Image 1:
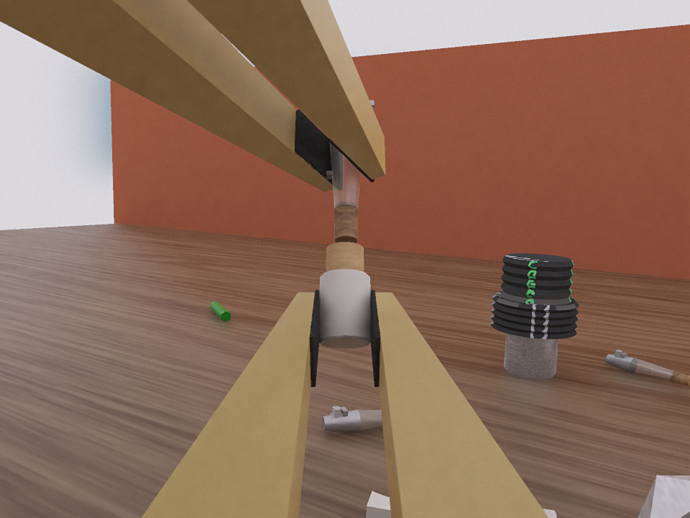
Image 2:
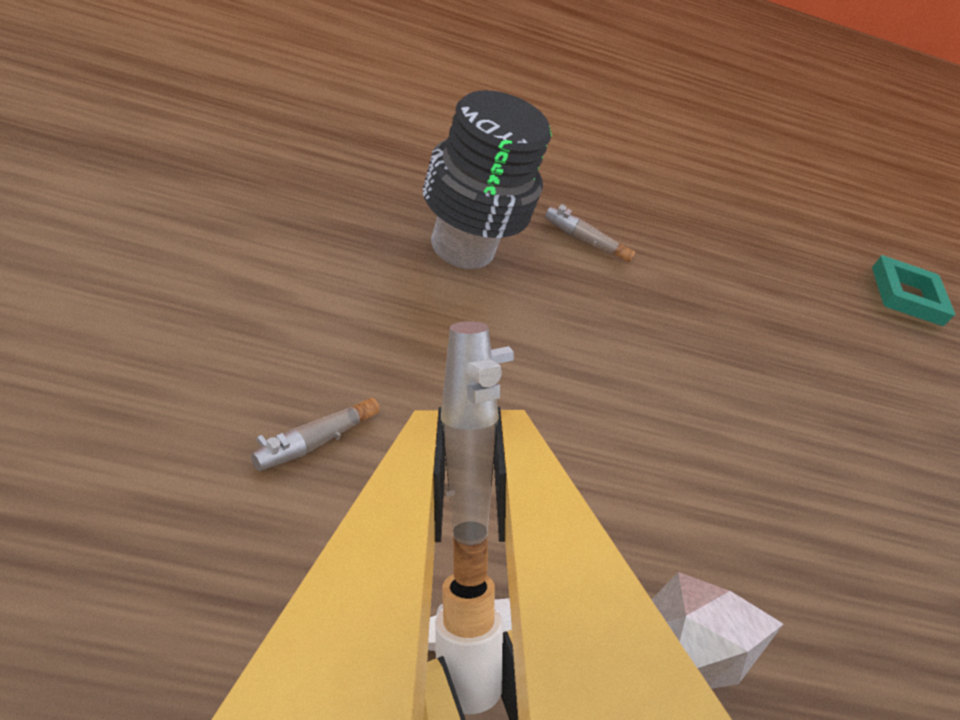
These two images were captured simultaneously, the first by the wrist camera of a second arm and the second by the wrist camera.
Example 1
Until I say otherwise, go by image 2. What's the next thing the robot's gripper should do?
It's lined up and straight, so push it straight in.

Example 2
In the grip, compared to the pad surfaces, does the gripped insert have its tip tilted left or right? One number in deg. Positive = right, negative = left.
0
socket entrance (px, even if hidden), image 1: (345, 249)
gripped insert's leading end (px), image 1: (346, 240)
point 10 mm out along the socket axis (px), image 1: (345, 213)
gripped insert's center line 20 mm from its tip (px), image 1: (346, 171)
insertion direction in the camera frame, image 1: [0.00, 0.93, -0.37]
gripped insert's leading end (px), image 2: (470, 576)
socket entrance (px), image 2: (468, 586)
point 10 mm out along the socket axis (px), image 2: (468, 539)
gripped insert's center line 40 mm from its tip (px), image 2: (469, 369)
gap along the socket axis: 2.3 mm
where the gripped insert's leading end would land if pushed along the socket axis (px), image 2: (470, 586)
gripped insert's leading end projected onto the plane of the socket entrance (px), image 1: (346, 249)

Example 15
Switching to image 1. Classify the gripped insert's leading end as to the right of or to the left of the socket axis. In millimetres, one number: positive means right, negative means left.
+0.3
